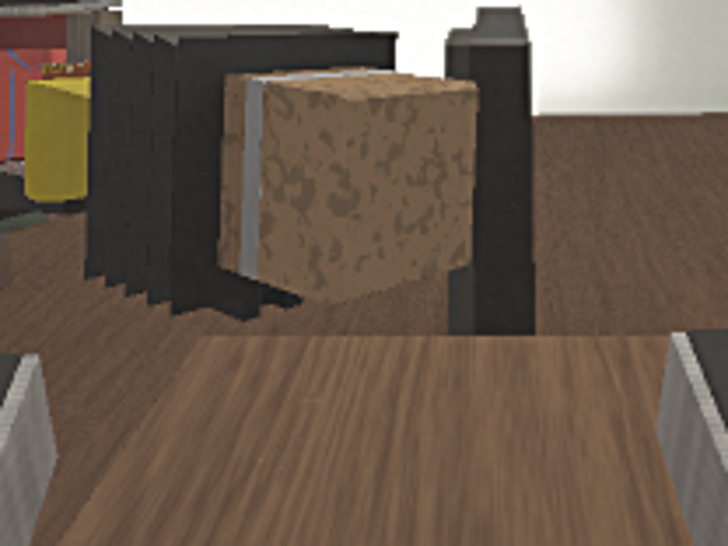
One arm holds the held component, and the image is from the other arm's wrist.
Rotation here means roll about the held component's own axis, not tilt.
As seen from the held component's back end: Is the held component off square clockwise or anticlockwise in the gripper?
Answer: Anticlockwise
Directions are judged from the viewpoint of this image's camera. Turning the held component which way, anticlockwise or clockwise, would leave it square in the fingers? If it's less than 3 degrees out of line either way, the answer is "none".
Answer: Anticlockwise
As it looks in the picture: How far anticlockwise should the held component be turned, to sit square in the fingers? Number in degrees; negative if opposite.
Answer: 5
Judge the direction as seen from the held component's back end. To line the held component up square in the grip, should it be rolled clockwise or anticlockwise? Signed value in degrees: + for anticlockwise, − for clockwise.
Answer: -5
